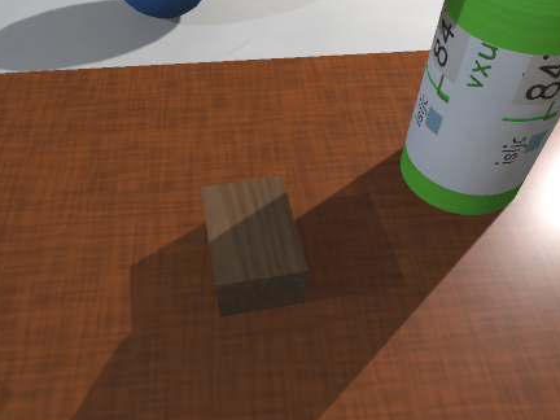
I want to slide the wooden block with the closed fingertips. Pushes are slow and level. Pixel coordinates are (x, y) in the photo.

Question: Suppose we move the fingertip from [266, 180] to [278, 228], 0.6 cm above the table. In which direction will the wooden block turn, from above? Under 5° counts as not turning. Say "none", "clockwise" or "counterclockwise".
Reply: clockwise

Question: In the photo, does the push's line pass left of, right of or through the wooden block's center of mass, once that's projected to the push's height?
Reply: Right of it

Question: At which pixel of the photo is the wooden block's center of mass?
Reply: [251, 244]

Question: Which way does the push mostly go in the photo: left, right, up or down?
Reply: down
